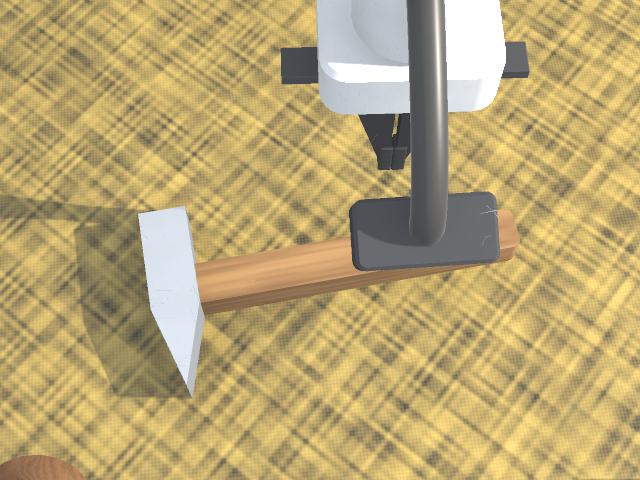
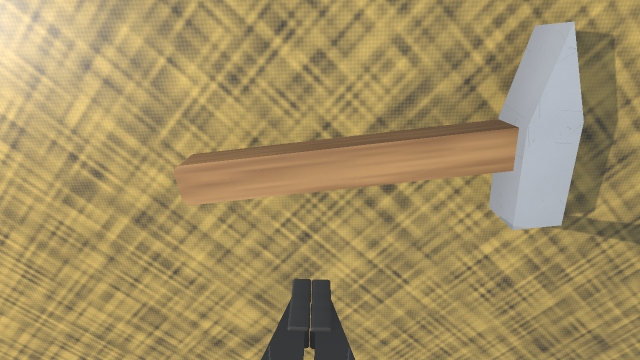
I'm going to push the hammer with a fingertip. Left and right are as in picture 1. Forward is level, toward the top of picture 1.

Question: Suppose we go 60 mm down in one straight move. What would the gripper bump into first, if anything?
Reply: Nothing
